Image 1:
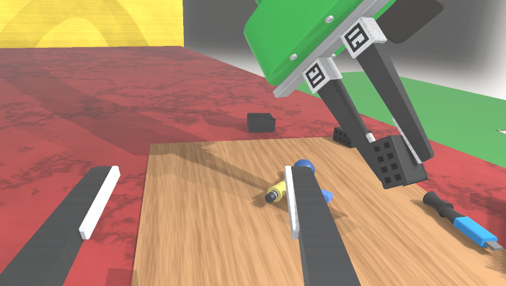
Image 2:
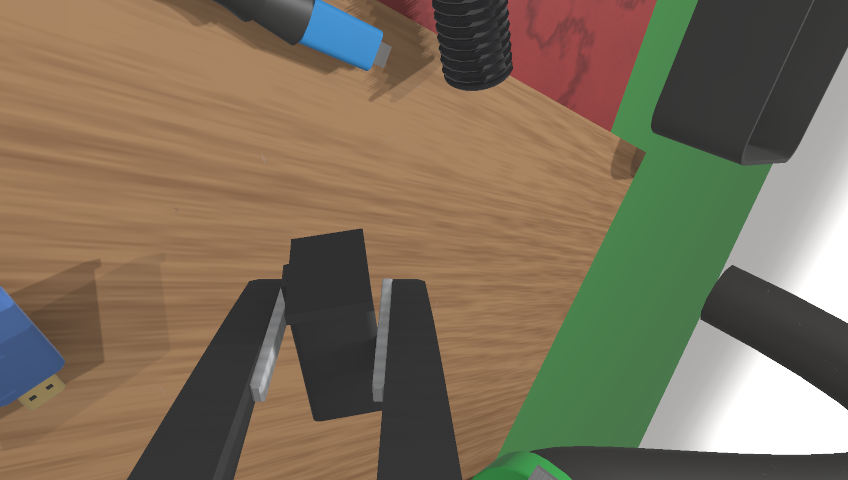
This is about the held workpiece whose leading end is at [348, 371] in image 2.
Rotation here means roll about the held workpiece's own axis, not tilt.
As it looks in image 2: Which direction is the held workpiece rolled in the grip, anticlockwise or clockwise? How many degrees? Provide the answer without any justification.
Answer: 8.5° anticlockwise

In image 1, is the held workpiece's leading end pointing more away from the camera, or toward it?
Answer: toward

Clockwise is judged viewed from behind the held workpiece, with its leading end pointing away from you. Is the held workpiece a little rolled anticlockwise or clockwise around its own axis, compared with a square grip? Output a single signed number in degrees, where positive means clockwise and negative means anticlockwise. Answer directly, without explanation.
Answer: -8.5
